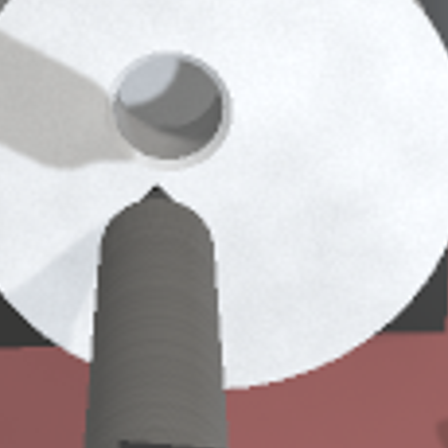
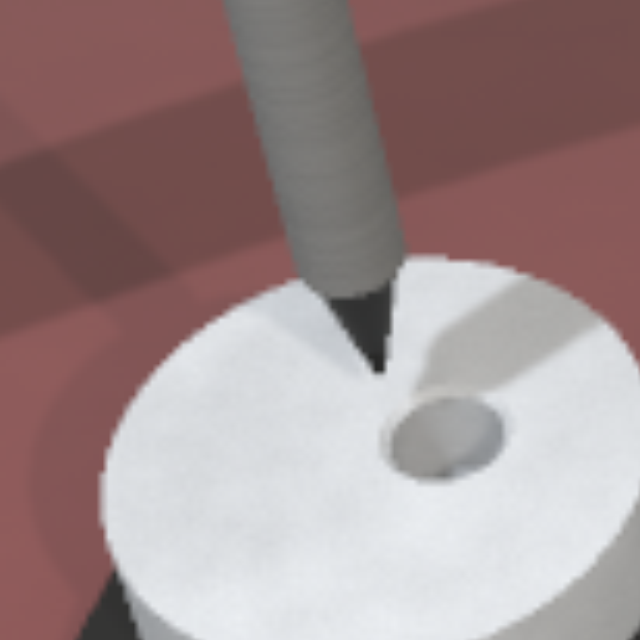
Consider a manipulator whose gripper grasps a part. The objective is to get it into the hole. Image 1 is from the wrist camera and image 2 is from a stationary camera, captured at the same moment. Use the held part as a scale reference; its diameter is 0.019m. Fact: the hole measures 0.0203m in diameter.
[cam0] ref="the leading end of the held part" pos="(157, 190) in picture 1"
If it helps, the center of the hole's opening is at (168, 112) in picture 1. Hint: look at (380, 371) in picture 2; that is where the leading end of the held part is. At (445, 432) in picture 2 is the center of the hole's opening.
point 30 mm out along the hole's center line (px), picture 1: (169, 170)
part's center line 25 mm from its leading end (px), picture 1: (156, 245)
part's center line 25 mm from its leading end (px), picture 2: (353, 268)
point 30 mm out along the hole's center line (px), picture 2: (415, 309)
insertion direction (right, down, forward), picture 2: [0.21, 0.65, 0.73]
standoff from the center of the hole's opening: 10 mm
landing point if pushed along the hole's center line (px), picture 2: (390, 412)
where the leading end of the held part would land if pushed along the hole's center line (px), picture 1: (157, 170)

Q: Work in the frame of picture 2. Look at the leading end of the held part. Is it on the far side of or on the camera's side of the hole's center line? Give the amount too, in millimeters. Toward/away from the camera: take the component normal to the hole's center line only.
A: far side, 8 mm

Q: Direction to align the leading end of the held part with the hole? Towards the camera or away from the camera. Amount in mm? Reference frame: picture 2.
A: towards, 8 mm
